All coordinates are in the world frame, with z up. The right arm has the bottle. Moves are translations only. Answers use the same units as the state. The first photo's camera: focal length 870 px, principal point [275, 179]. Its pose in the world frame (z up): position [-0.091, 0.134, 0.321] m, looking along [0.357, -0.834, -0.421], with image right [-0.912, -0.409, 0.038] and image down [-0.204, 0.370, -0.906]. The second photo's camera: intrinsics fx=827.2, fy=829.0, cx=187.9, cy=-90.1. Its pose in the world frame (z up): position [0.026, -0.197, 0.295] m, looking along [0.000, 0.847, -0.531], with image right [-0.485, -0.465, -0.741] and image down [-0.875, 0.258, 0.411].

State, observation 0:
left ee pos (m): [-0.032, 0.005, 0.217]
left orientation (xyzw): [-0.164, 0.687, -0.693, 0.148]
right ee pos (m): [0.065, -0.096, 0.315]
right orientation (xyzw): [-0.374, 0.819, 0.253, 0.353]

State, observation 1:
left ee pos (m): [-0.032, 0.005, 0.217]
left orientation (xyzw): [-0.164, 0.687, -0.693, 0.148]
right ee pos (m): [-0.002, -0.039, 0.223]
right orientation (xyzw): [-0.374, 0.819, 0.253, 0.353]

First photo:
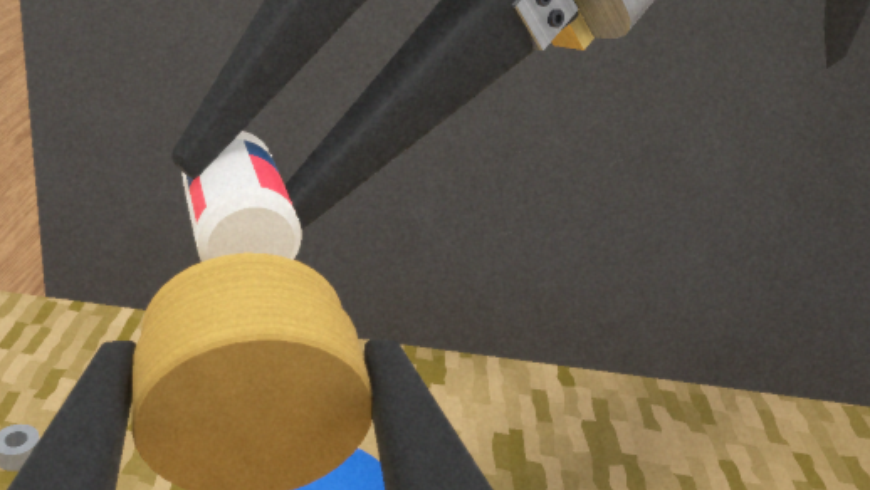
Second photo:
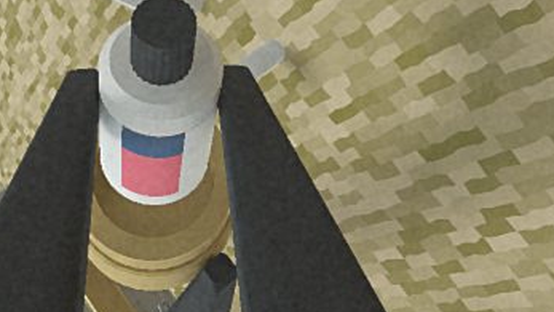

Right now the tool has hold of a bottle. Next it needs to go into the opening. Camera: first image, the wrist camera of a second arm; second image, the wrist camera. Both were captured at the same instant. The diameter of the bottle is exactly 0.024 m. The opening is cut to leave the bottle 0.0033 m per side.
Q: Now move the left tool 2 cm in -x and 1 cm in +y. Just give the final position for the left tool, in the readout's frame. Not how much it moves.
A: [-0.052, 0.015, 0.217]
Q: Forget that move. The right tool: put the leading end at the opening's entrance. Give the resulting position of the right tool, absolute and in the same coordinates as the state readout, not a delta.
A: [-0.011, -0.017, 0.216]
